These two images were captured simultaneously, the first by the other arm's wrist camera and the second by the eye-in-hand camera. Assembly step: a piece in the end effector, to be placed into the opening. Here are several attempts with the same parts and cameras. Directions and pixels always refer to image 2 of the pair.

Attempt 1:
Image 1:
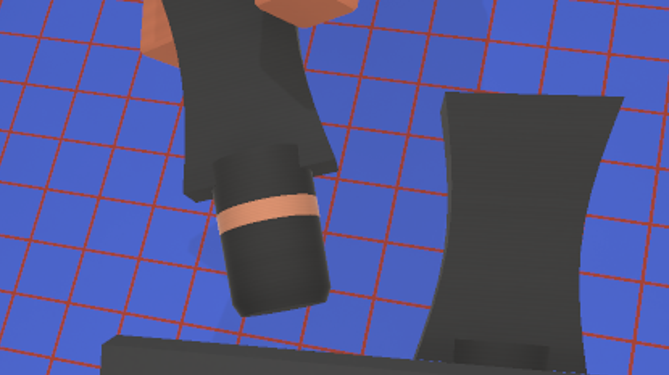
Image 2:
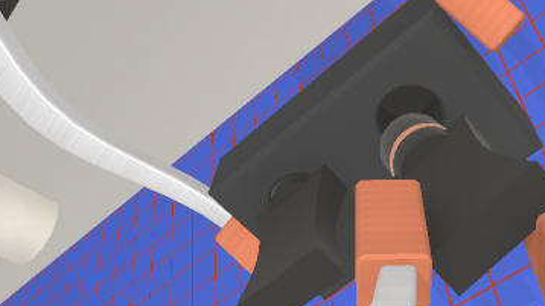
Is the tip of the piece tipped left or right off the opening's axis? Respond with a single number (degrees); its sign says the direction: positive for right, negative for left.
-12
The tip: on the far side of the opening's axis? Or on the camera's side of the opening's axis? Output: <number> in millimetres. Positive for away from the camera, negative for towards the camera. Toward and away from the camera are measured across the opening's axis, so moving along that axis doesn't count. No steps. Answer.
3.4
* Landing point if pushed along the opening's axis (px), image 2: (409, 133)
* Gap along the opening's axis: 5.4 mm

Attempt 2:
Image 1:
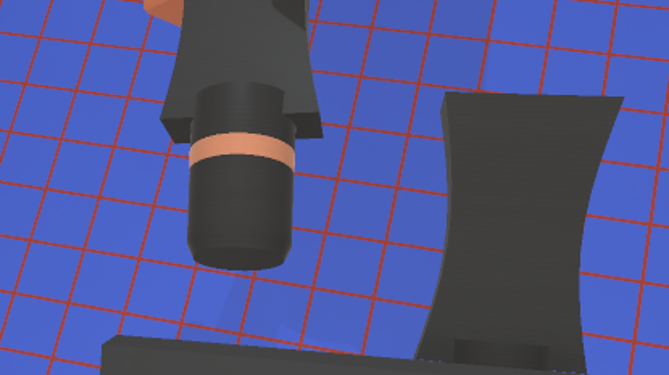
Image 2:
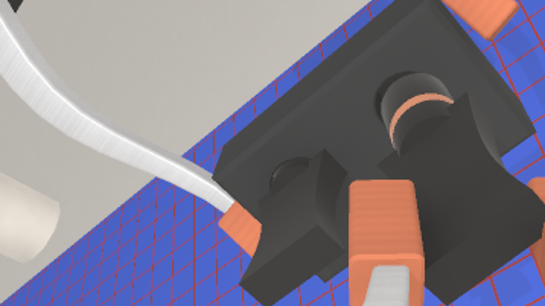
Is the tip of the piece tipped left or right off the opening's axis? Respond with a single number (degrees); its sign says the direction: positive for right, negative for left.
-8
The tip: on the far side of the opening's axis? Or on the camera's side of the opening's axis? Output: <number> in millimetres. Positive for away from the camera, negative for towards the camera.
-4.8
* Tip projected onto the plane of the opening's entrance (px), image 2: (410, 82)
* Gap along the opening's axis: 11.2 mm

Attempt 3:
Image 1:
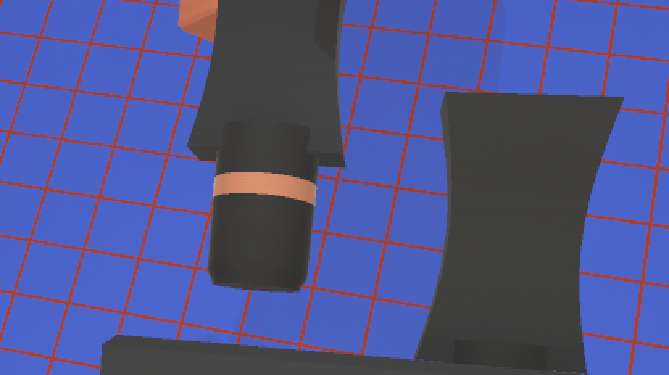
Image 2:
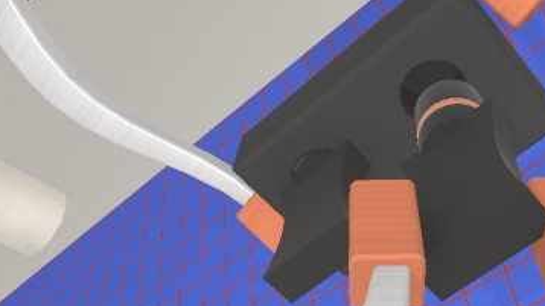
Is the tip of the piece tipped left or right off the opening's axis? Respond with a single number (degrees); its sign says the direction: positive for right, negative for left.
0
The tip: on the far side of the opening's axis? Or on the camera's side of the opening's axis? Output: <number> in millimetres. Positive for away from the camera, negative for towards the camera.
0.7
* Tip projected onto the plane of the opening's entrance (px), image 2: (444, 94)
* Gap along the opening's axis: 8.1 mm
